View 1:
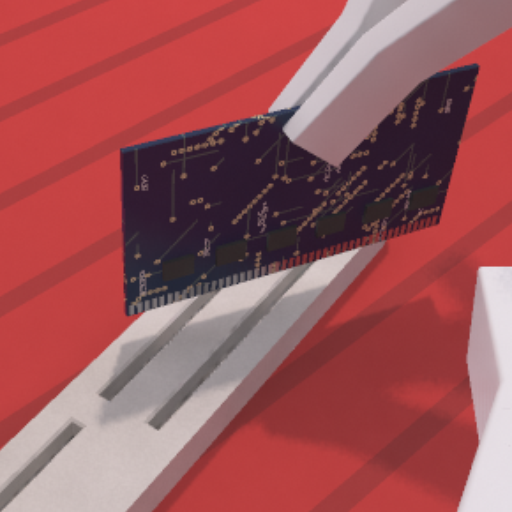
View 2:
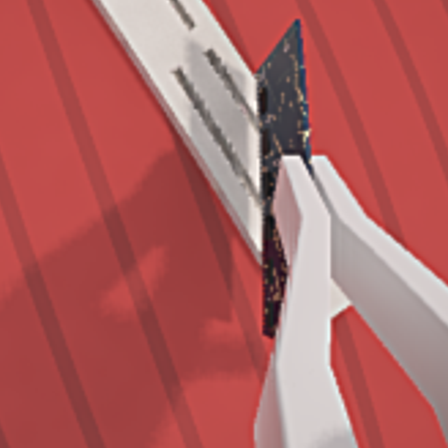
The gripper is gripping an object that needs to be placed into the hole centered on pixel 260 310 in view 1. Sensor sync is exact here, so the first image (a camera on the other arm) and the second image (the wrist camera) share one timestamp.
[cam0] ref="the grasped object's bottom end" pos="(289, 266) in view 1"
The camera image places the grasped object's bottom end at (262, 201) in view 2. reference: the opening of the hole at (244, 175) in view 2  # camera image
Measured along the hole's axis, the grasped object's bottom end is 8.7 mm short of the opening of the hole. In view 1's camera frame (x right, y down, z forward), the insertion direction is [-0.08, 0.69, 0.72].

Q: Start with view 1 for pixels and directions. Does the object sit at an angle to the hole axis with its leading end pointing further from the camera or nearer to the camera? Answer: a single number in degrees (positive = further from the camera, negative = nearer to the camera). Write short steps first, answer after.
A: If it were straight, the object would be seen about 46° from end-on
It's seen about 45° from end-on
Its tail end leans 46 - 45 = 1° nearer to the camera, so its leading end points further from the camera
=> 1
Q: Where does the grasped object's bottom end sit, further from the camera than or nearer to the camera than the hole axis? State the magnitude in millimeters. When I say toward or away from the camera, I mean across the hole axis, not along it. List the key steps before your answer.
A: View 1: leading end at (289, 266), hole at (260, 310)
View 2: leading end at (262, 201), hole at (244, 175)
Let g be the gap along the axis, d the offset away from view 1's camera, and s the offset to the right in view 1
s ≈ 6.3 mm
In view 1 it looks 12.3 mm out along the axis: 0.69 g + 0.73 d - 0.01 s = 12.3
In view 2 it looks 10.8 mm across the axis (down is positive): 0.86 d + 0.51 s = 10.8
Solving: g = 8.6 mm, d = 8.8 mm
=> further, 8.8 mm
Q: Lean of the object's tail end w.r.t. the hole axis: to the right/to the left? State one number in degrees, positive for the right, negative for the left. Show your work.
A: Leading end at (289, 266)
30 mm back along its center line: (301, 179)
If it were straight, that would be at (302, 178)
The difference has a component of 1.0 px to the left
At about 4.14 px/mm, that's 1.0 / 4.14 = 0.2 mm
Its tail end leans asin(0.2 / 30) = 0° that way
=> 0
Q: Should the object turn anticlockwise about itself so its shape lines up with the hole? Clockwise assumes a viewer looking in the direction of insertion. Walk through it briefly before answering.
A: Across its leading end, its midline runs from (134, 312) to (430, 225)
Matched to the hole, that would run from (193, 370) to (370, 180)
So it's rolled about 31° clockwise
=> yes
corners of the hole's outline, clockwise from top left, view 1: (341, 215), (351, 220), (160, 426), (148, 420)
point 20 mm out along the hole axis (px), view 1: (266, 255)
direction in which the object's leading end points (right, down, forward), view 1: [-0.07, 0.68, 0.73]
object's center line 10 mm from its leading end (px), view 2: (269, 198)
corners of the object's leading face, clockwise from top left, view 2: (254, 80), (259, 80), (265, 327), (261, 327)
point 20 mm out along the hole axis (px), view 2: (257, 168)
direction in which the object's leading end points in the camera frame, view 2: [0.01, 0.14, 0.99]
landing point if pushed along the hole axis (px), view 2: (256, 203)
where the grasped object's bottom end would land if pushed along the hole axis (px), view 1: (286, 289)
